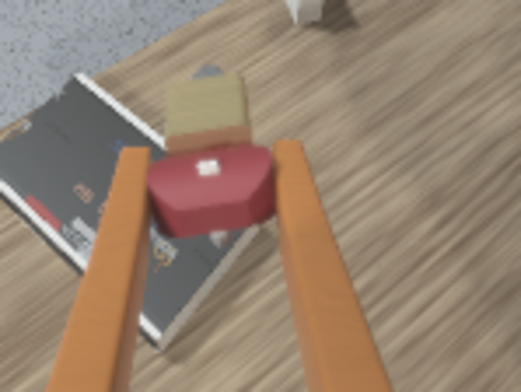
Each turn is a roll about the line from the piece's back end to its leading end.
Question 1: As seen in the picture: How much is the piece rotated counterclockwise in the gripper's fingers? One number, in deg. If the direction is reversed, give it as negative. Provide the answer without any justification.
7

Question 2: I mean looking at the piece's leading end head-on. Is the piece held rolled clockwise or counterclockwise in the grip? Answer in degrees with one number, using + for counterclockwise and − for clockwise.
-7
